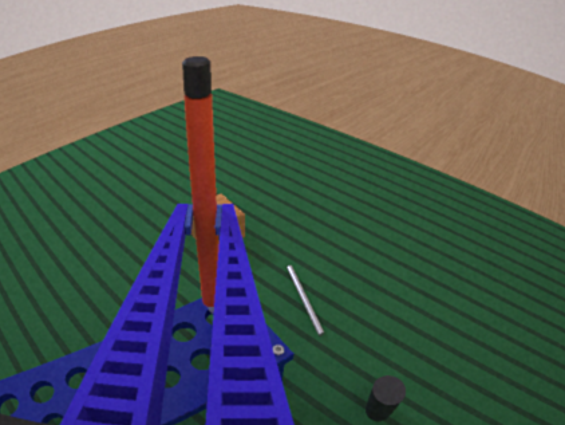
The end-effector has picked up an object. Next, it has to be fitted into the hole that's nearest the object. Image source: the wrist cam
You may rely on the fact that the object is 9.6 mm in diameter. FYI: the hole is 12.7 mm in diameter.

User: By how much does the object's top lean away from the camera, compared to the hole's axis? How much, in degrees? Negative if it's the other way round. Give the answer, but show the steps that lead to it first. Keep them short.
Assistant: If it were straight, the object would be seen about 39° from end-on
It's seen about 38° from end-on
Its top leans 39 - 38 = 1° towards the camera, so its bottom points away from the camera
So: -1

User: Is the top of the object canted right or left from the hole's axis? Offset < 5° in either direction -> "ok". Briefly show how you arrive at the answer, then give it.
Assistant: Bottom at [213, 314]
50 mm back along its center line: [207, 242]
If it were straight, that would be at [207, 241]
The difference has a component of 0.2 px right
At about 2.32 px/mm, that's 0.2 / 2.32 = 0.1 mm
Its top leans asin(0.1 / 50) = 0° that way
So: ok

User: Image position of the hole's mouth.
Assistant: [217, 315]

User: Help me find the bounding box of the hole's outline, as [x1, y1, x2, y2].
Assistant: [204, 306, 229, 325]

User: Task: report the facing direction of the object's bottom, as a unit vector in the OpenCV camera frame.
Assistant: [0.00, 0.84, 0.54]

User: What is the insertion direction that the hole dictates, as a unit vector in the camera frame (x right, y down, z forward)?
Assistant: [0.00, 0.85, 0.53]

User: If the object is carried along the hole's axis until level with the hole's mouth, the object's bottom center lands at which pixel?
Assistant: [213, 315]
